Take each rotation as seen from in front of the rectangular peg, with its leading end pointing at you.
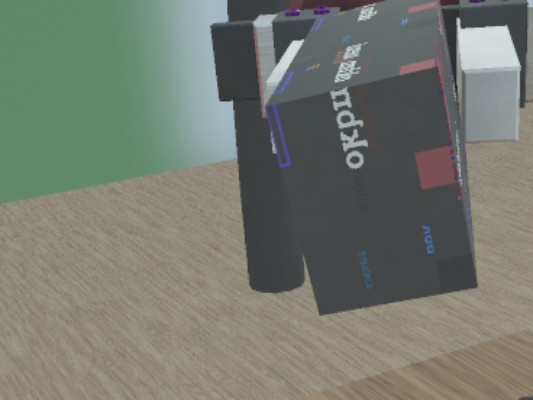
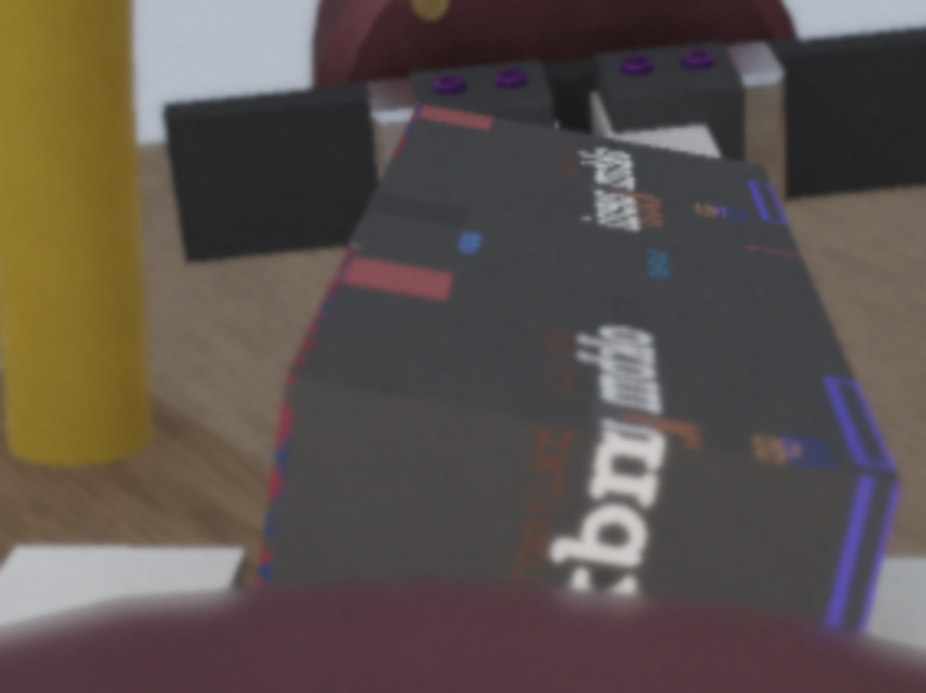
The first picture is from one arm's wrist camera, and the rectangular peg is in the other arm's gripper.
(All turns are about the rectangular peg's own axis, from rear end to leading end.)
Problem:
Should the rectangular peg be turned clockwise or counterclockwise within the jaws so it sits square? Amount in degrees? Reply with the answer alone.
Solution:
Clockwise, 9°

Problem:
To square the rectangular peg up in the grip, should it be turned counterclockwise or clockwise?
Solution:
Clockwise
